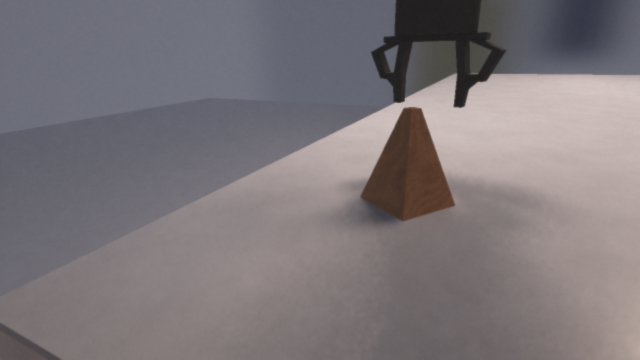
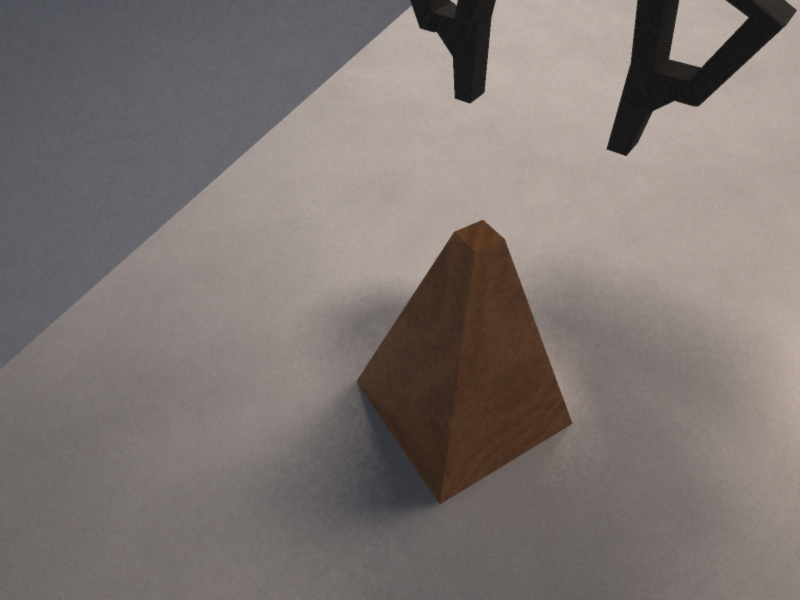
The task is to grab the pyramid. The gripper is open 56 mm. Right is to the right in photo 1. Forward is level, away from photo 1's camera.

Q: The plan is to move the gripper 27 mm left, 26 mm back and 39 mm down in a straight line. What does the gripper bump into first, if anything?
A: Nothing
